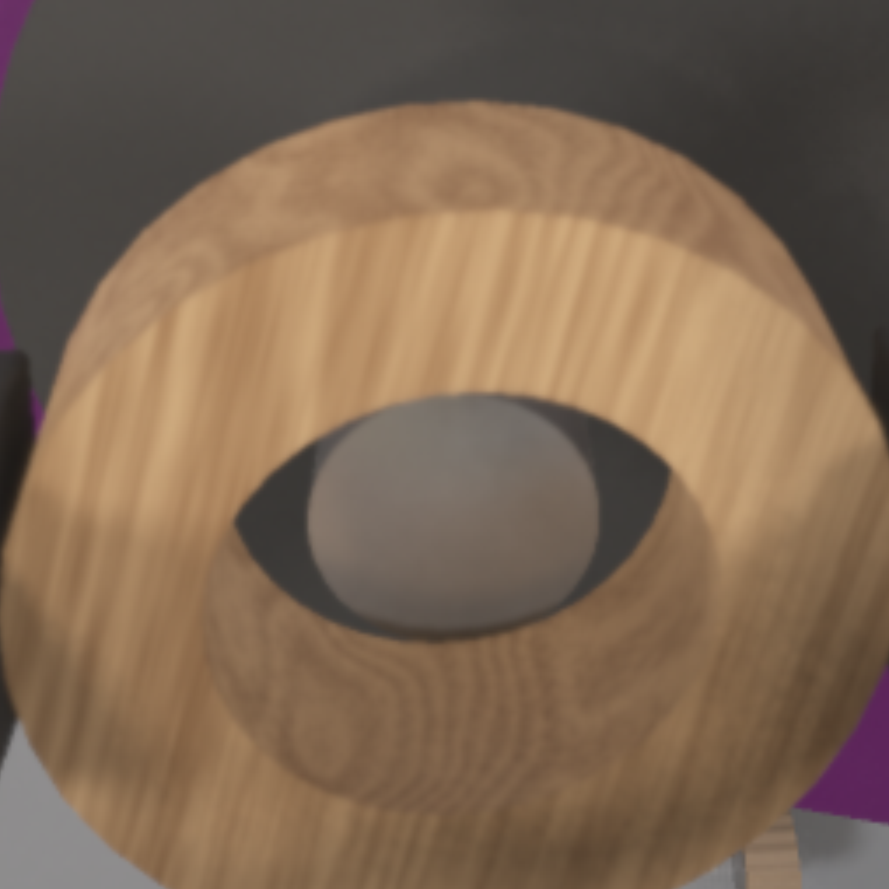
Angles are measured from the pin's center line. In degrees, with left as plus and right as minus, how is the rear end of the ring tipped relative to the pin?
-3°
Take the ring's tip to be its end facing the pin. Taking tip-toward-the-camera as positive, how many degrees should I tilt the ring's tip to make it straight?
-3 degrees
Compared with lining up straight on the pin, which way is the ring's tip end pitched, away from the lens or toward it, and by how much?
Toward the lens, 3°
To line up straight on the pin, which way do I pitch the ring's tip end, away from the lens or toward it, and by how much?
Away from the lens, 3°
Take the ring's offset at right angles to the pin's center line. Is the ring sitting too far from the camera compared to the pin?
No
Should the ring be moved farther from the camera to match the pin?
Yes
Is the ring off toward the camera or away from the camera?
toward the camera
